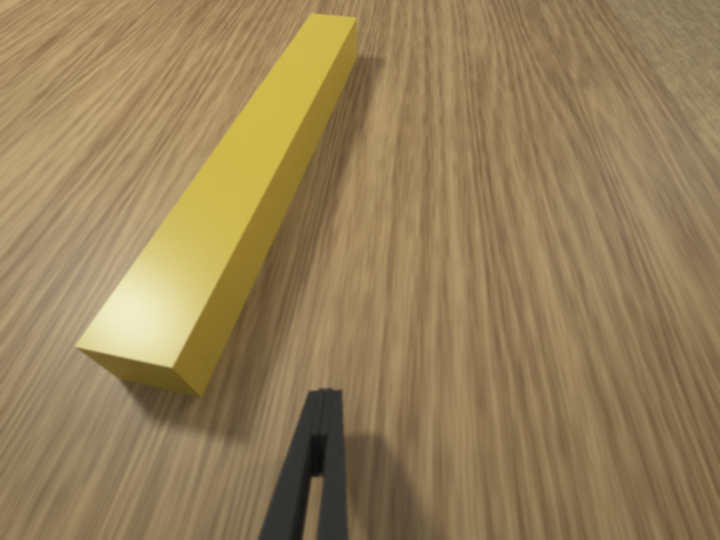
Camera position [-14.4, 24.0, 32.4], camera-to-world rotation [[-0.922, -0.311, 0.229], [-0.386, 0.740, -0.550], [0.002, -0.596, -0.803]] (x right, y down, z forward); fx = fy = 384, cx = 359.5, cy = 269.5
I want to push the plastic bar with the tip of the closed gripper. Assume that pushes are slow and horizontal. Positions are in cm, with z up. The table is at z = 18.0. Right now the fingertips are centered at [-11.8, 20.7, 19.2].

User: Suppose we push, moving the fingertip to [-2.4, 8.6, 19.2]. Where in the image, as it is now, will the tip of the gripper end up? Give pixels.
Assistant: [269, 141]

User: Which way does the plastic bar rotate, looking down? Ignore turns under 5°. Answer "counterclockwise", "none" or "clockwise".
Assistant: clockwise
